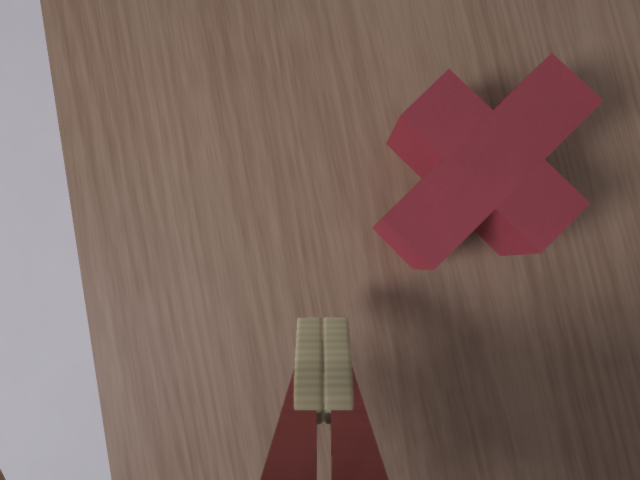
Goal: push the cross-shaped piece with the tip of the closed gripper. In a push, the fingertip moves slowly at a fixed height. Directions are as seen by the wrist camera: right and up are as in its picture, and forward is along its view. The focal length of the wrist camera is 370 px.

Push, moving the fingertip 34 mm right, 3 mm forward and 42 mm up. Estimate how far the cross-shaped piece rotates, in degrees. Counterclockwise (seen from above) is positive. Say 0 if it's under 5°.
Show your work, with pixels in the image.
The push goes from (322, 323) to (433, 181).
In the image, it goes mostly up.
The center of mass is at (476, 170). Projected to the push's height, it's at (485, 164).
The push's line passes left of the center of mass.
Pushing up, left of the center of mass, turns it clockwise.
Answer: -7
